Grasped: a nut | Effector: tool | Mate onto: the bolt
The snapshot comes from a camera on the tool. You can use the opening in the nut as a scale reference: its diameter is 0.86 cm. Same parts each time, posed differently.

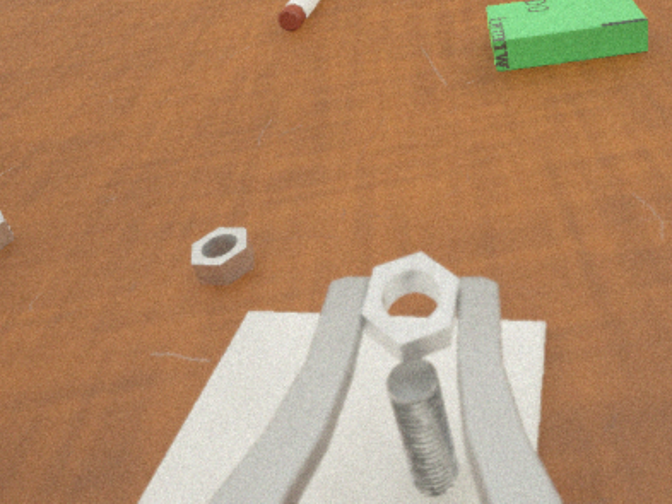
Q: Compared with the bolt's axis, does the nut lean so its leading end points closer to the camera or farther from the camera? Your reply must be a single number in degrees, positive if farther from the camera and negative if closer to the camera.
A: 17
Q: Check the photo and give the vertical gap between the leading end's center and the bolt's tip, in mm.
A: 4

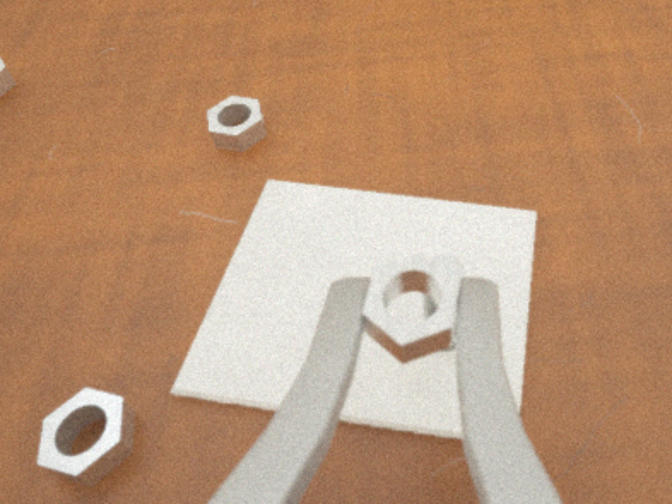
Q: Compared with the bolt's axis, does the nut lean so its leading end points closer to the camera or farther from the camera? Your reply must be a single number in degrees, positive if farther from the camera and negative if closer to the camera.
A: 0
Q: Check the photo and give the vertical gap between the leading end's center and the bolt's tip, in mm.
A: 8

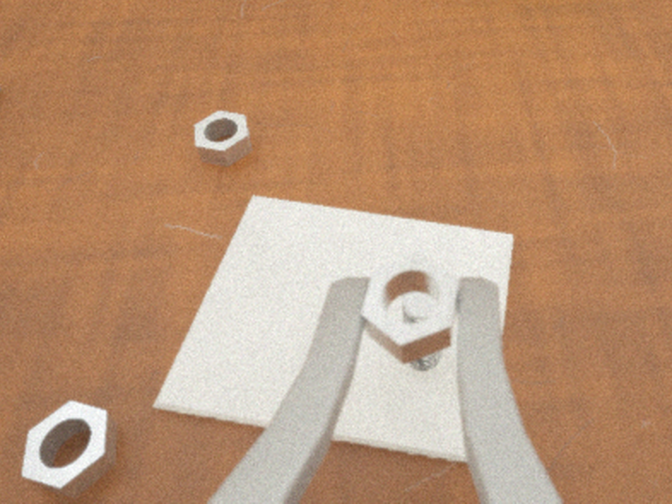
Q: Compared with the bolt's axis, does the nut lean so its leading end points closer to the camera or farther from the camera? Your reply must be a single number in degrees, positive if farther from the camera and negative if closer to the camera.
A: 0
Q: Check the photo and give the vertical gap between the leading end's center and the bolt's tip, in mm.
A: 16

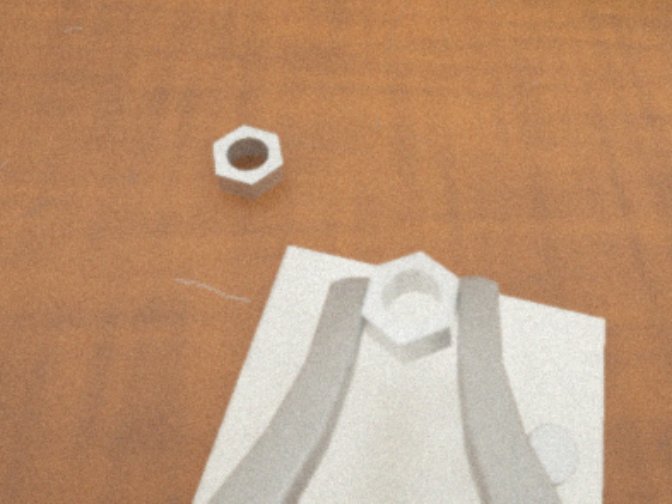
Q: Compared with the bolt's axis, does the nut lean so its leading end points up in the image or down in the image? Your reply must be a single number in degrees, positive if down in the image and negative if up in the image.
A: 6
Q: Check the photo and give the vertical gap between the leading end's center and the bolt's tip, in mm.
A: 2

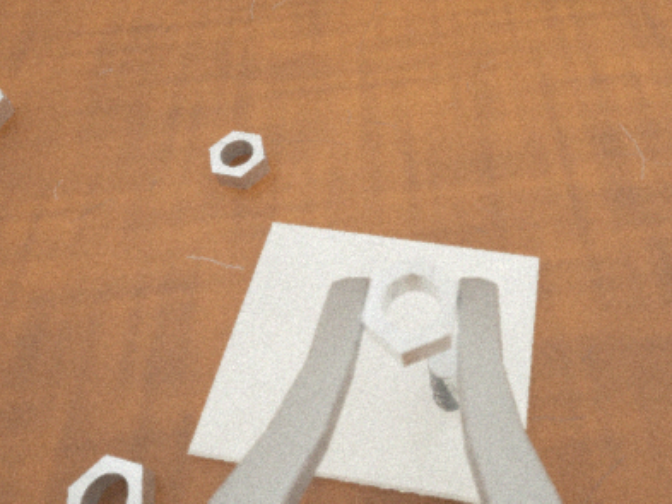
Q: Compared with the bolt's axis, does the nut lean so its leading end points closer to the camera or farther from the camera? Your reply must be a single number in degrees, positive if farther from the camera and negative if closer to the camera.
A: 0
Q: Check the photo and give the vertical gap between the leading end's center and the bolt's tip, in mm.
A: 21

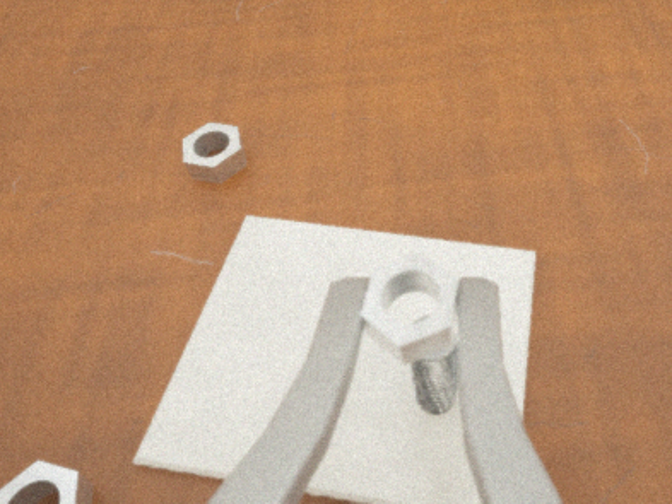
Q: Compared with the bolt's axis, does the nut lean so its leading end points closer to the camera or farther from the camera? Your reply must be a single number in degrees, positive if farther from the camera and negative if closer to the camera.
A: 0
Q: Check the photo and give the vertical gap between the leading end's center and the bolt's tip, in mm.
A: 5

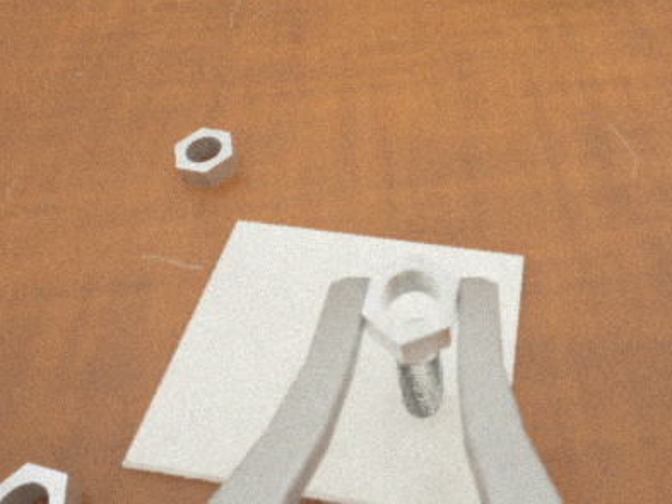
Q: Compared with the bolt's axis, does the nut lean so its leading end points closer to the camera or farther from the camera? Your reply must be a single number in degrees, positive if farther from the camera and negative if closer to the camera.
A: 0
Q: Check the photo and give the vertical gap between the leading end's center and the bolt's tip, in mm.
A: 7

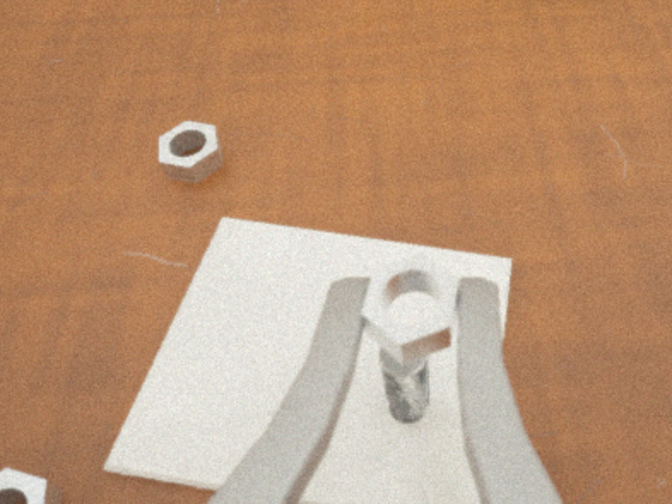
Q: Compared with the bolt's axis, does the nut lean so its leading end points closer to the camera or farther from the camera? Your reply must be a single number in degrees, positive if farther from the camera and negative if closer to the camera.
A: -2
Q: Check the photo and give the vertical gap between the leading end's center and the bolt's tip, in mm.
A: 7
